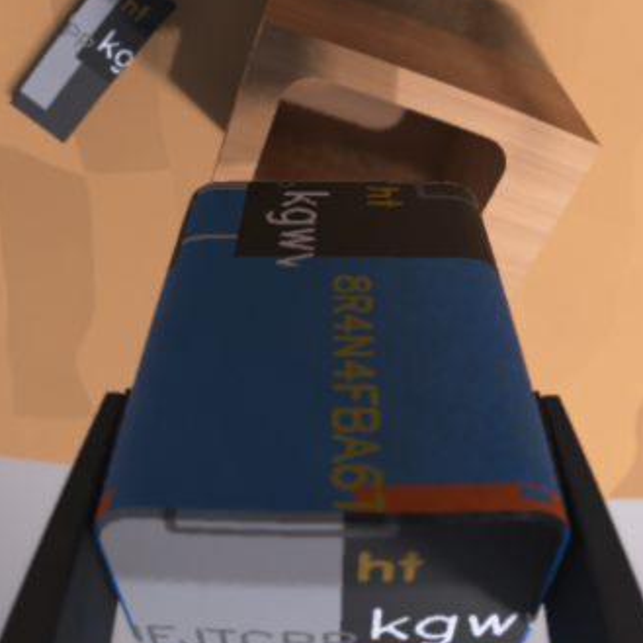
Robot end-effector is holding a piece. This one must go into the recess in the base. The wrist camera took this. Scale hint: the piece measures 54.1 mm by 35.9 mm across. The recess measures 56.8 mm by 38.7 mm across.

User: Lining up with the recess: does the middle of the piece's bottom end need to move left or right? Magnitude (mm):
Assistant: 10.4 mm right
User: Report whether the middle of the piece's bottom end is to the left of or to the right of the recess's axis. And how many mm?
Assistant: 10.4 mm left
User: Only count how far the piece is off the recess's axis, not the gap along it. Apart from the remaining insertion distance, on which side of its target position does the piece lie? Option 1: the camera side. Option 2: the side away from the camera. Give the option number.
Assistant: 1
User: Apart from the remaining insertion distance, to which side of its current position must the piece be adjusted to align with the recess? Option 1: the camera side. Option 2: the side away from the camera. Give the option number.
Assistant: 2
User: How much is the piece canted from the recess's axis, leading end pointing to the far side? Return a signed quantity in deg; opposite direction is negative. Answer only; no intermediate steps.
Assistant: +1
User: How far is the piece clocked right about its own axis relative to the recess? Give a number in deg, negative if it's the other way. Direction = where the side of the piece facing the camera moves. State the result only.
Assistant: -20
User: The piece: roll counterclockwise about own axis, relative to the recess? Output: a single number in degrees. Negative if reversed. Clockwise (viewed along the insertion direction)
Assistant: +20
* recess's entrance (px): (377, 176)
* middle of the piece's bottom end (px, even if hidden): (333, 261)
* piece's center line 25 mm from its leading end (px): (332, 344)
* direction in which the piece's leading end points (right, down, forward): [0.02, -0.61, 0.79]
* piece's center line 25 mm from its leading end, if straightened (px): (332, 346)
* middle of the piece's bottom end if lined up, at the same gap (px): (387, 277)
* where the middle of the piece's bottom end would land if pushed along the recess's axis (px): (333, 162)
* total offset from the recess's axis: 11.3 mm
